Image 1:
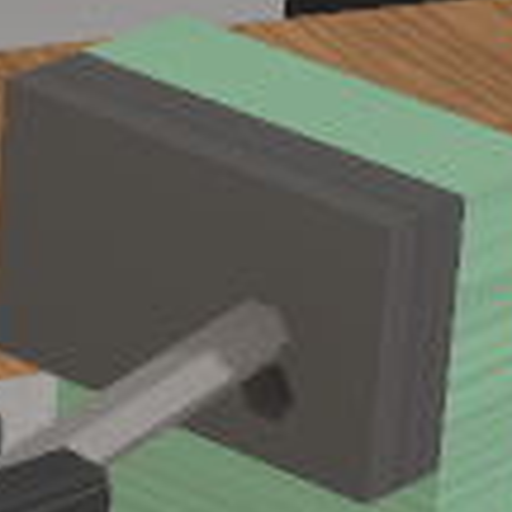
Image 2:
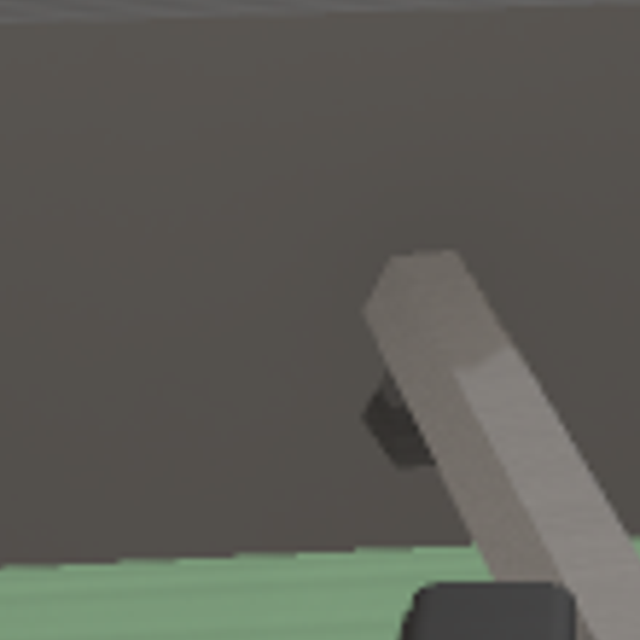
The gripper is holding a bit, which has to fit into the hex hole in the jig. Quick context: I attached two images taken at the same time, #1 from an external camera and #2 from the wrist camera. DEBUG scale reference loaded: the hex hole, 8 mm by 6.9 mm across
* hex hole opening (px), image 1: (266, 390)
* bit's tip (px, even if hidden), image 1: (262, 329)
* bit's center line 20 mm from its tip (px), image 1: (169, 388)
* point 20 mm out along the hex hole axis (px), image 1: (150, 441)
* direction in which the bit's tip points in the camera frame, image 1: [0.44, -0.28, 0.85]
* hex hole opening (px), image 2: (426, 414)
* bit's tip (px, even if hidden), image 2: (423, 302)
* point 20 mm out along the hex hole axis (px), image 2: (441, 566)
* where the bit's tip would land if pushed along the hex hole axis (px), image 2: (422, 290)
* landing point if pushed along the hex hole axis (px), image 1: (272, 325)
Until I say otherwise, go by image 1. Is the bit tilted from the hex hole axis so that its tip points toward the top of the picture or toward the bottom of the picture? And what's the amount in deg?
5° up
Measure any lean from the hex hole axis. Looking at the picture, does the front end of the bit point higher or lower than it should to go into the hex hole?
higher
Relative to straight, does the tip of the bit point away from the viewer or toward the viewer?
away
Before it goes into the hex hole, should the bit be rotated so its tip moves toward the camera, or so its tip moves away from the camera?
It should be rotated so its tip moves toward the camera.
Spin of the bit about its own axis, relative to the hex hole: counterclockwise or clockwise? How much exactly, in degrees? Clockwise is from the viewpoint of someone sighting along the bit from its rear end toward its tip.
0°
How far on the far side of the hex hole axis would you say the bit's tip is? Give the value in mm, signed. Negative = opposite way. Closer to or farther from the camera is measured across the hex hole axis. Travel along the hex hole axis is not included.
-5
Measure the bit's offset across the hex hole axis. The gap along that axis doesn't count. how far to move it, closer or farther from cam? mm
farther, 5 mm
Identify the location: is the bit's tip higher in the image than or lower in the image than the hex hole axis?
higher
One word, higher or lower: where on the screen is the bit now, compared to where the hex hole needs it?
higher
